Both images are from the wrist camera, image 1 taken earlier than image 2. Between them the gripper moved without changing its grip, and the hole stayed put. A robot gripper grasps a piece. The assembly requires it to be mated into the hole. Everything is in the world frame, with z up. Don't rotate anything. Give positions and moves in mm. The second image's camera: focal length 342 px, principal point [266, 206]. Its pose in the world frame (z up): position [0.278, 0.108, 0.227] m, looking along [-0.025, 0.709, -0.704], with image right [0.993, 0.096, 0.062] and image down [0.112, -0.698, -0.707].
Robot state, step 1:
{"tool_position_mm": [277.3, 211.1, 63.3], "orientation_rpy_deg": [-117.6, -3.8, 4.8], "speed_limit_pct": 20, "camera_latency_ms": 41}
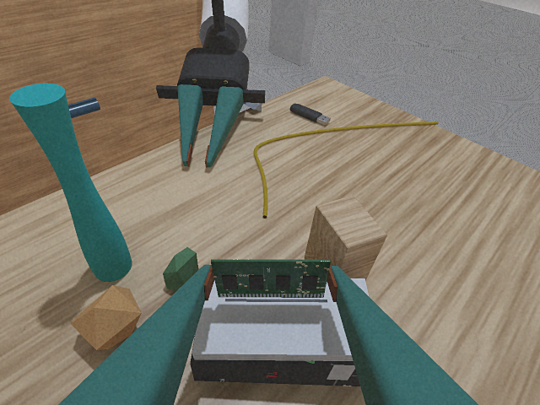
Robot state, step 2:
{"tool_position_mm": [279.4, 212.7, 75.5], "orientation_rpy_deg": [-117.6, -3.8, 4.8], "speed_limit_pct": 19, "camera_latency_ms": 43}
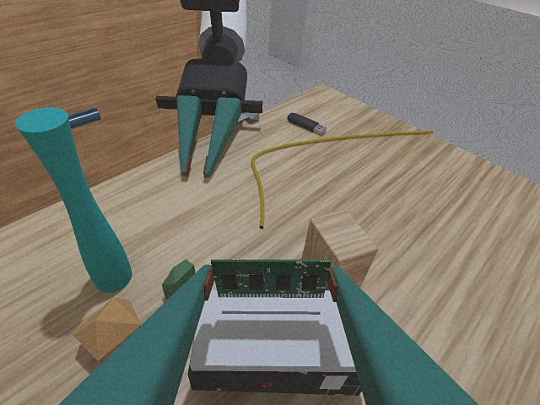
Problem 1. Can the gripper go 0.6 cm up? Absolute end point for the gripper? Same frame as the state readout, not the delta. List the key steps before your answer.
Now at [279.4, 212.7, 75.5]
Move by [0.0, 0.0, 6.0]
x: 279.4 + 0.0 = 279.4
y: 212.7 + 0.0 = 212.7
z: 75.5 + 6.0 = 81.5
=> [279.4, 212.7, 81.5]
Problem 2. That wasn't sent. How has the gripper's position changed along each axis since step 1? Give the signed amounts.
[2.1, 1.6, 12.2]
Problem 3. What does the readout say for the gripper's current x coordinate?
279.4
